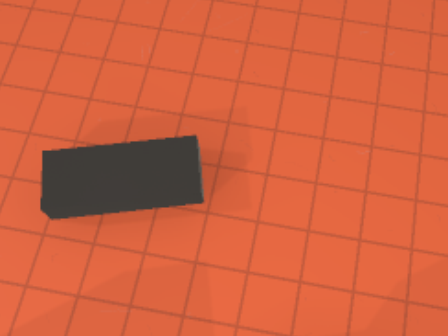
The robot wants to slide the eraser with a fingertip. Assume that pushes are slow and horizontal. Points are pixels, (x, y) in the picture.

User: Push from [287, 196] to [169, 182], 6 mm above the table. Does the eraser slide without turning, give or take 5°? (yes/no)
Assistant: yes
